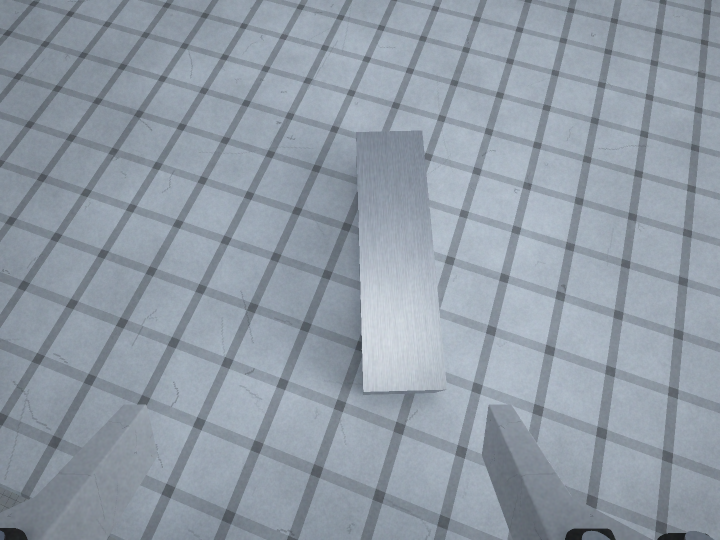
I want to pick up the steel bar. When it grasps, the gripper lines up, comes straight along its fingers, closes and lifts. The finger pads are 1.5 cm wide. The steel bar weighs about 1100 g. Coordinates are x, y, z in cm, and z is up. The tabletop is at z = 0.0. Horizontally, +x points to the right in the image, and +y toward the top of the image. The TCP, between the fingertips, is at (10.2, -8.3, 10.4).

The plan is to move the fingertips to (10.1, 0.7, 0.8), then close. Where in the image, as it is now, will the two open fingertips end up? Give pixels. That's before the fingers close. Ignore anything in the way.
(268, 243) and (414, 243)

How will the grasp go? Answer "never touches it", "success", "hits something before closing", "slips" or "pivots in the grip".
hits something before closing

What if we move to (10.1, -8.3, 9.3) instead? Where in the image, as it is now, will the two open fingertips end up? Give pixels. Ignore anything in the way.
(170, 429) and (470, 429)

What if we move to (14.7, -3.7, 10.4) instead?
(346, 250) and (632, 250)
